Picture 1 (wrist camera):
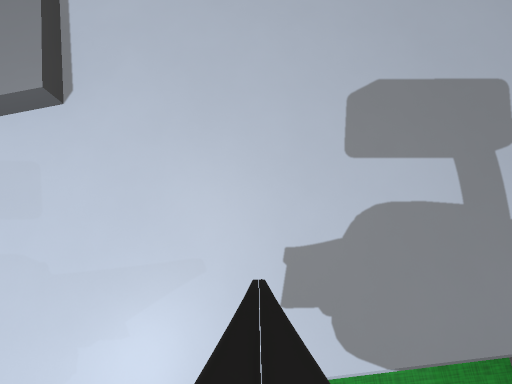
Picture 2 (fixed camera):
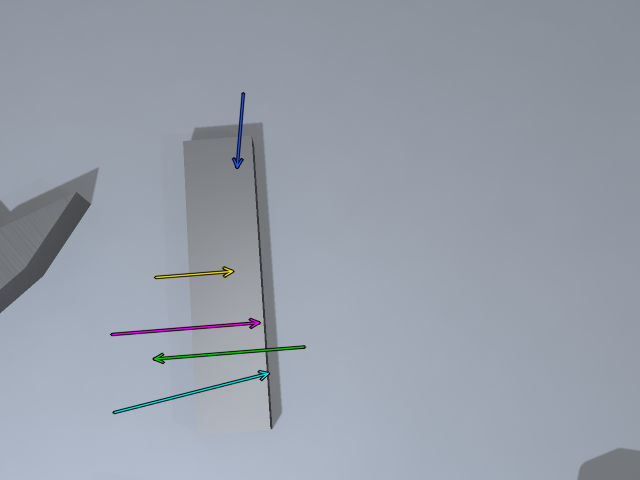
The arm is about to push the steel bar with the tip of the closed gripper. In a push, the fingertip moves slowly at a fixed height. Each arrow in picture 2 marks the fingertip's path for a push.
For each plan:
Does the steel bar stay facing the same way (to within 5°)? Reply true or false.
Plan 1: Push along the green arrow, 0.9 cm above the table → false
